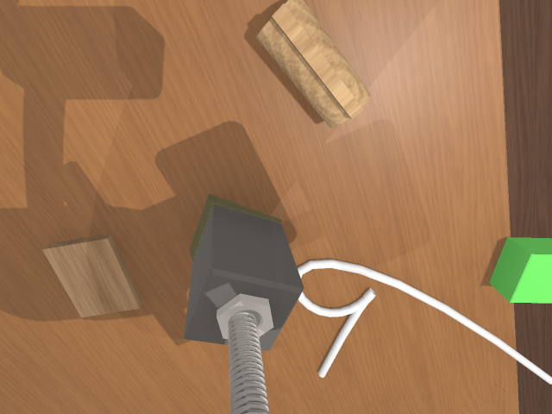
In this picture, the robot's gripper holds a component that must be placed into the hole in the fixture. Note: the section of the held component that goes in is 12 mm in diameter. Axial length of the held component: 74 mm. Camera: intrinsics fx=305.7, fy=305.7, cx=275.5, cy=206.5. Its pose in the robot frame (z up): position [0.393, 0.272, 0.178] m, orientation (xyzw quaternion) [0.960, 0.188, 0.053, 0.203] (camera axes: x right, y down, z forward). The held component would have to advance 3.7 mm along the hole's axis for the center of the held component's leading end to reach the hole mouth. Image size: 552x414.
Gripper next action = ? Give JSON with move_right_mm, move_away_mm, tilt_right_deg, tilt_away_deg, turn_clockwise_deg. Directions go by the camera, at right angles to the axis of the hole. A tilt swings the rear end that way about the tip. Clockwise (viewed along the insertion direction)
{"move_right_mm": 1.5, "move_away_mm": 4.8, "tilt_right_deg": 0, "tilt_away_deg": 0, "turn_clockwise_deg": 0}
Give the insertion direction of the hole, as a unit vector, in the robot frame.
[-0.15, 0.00, -0.99]
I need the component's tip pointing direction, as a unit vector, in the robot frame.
[-0.15, 0.00, -0.99]
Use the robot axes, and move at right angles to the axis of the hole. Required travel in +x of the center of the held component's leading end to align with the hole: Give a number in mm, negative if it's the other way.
3
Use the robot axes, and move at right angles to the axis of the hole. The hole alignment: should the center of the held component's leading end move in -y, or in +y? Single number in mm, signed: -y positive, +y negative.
4
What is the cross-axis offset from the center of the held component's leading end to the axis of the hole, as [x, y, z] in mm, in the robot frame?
[3.3, -3.8, -0.5]
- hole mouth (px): (246,322)
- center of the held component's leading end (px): (242,321)
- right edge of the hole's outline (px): (261,320)
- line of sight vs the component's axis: 48°
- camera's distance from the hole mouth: 13.9 cm
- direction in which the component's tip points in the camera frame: [-0.16, -0.46, 0.88]
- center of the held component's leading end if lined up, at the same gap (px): (246,329)
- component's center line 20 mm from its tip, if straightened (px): (246,366)
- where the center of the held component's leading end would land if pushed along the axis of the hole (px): (241,314)
